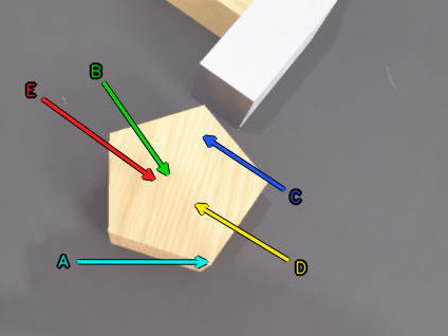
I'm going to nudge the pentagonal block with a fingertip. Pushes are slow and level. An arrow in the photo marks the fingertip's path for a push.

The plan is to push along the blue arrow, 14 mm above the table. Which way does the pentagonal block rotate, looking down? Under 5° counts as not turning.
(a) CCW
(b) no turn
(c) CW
a
